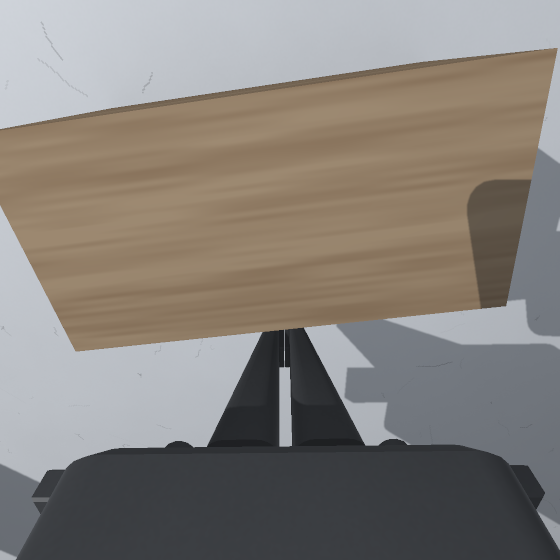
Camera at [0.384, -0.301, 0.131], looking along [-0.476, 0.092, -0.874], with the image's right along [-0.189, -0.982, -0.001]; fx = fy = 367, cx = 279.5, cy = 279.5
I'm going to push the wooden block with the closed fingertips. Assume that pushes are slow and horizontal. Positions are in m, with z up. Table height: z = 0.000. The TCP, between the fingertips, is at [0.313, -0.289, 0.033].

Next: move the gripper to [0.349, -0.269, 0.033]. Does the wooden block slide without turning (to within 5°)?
No

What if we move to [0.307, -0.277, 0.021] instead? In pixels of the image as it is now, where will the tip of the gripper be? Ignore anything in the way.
[253, 323]
